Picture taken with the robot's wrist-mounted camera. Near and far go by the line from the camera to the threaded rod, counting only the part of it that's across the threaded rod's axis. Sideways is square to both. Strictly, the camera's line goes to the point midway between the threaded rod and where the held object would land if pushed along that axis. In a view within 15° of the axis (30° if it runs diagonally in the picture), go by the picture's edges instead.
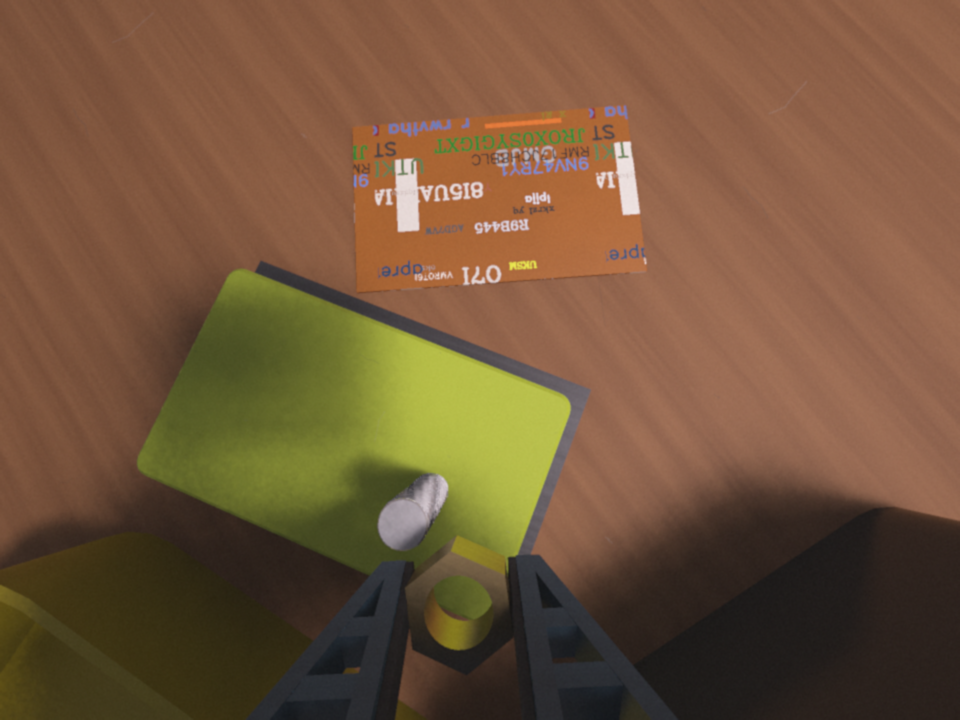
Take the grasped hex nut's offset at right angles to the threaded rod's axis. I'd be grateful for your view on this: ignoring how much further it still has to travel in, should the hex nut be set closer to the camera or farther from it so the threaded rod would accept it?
closer
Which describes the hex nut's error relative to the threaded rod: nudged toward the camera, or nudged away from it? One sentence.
It's nudged away from the camera.
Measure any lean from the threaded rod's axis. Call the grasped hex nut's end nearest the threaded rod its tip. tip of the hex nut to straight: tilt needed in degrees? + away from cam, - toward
+2°
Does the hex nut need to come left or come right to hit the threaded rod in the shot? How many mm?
Left, 12.0 mm
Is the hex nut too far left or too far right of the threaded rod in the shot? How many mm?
Right, 12.0 mm
